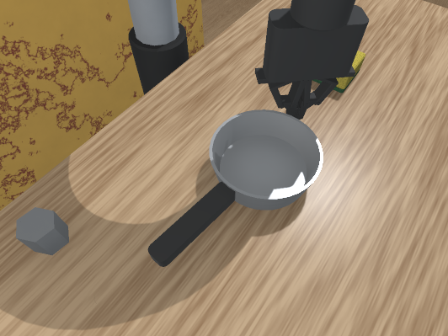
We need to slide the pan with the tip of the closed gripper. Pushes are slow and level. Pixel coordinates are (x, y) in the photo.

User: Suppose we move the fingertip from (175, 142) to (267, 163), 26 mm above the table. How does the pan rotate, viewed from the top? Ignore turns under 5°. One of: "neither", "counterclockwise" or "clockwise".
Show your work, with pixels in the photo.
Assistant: In the photo, it goes mostly right.
The center of mass is at (259, 167). Projected to the push's height, it's at (260, 161).
The push's line passes through the center of mass.
Pushing right, through the center of mass, slides it with almost no turn.
Answer: neither
